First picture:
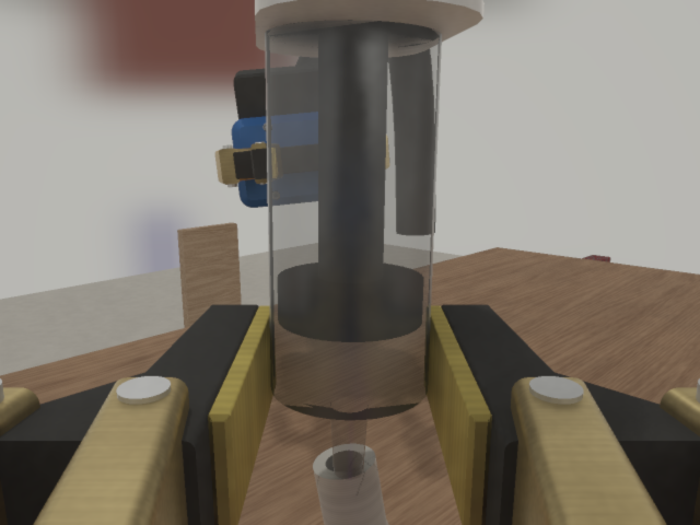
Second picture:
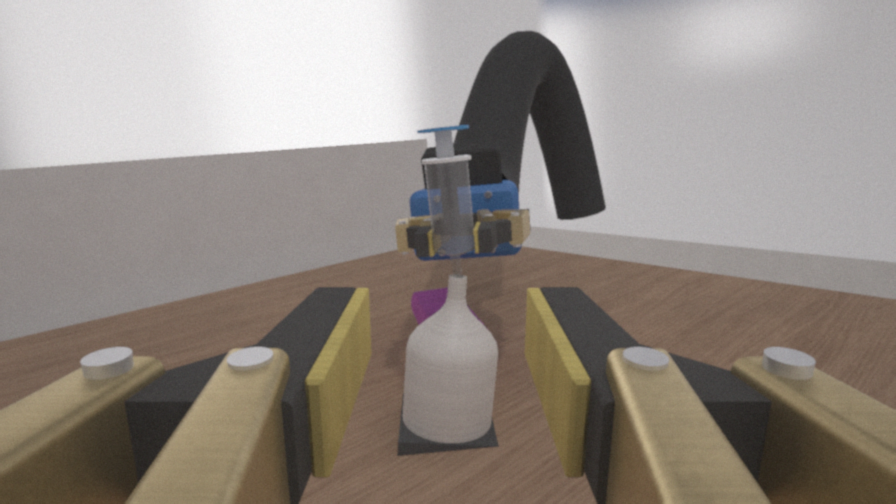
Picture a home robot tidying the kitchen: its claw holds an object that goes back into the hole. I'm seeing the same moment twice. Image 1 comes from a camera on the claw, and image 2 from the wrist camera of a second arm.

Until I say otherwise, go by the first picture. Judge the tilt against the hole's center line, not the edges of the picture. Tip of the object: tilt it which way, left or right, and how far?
10° to the right
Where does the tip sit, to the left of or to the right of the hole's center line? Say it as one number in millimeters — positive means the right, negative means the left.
0.3
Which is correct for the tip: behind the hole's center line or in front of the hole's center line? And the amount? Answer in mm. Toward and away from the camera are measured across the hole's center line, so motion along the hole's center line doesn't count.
in front, 3.8 mm
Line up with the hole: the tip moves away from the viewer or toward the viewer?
away
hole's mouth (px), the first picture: [344, 460]
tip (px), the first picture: [348, 471]
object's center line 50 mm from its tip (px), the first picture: [352, 118]
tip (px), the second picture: [457, 274]
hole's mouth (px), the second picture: [458, 276]
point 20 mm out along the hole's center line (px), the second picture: [461, 239]
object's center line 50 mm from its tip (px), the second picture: [447, 180]
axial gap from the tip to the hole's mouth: 0.5 mm
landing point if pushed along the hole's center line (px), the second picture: [457, 274]
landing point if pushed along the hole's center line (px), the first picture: [348, 474]
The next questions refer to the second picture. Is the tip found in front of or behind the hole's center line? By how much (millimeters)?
behind, 3.7 mm
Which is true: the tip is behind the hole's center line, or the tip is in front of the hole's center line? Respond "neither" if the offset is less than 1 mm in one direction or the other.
behind
